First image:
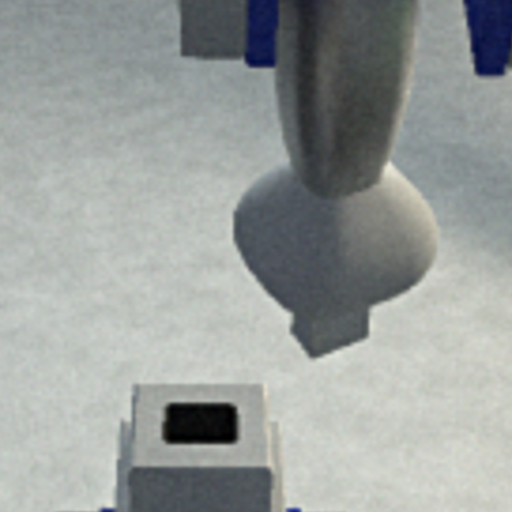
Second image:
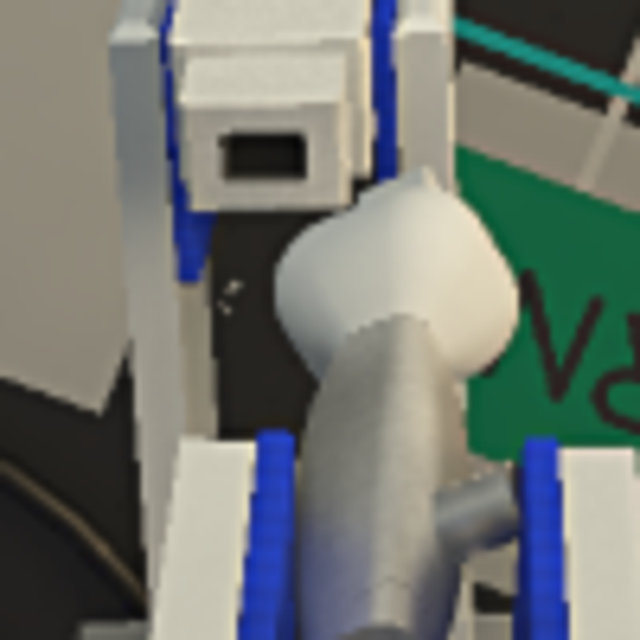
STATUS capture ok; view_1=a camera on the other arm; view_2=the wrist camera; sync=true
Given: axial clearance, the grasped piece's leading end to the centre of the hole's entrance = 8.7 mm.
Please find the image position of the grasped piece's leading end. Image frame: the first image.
(329, 336)
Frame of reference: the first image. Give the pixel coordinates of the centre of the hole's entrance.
(200, 423)
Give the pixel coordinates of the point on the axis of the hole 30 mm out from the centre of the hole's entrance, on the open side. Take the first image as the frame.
(200, 155)
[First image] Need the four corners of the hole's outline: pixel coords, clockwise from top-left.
(166, 406), (234, 406), (235, 440), (165, 440)
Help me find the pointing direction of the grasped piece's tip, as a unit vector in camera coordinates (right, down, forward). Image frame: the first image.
[0.02, 0.84, 0.54]
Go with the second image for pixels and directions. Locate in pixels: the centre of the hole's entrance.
(263, 157)
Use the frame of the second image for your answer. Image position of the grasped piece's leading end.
(403, 196)
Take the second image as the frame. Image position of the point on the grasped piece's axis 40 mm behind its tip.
(374, 604)
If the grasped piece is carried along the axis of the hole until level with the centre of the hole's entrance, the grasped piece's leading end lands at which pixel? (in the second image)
(406, 131)
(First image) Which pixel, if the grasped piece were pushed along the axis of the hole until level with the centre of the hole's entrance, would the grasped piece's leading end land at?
(324, 405)
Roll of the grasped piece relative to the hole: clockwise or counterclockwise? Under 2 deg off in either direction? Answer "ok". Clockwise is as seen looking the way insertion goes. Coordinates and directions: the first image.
counterclockwise
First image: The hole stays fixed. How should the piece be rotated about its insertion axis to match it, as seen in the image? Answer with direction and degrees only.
clockwise 26.2 degrees
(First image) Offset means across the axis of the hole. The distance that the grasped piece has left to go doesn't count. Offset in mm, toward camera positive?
-2.8 mm
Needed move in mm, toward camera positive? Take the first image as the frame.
2.8 mm
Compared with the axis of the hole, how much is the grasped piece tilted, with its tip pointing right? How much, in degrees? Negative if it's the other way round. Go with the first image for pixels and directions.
0.9
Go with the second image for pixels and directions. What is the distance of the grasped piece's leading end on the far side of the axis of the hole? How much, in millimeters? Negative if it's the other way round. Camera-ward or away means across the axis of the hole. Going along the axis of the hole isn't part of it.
-3.5
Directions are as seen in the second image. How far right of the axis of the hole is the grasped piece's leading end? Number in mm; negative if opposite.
10.8
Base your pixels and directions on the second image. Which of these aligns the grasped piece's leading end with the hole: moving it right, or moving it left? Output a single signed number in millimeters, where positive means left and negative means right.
10.8
